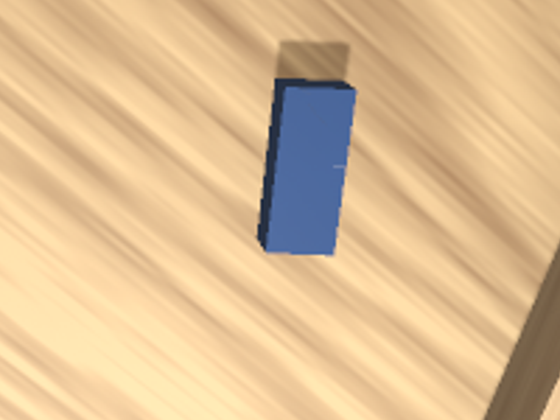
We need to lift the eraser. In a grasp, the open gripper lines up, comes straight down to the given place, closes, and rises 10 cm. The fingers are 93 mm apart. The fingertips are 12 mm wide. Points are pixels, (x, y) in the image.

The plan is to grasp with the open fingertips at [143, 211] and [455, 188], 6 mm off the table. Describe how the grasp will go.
It's held firmly, and lifts cleanly.
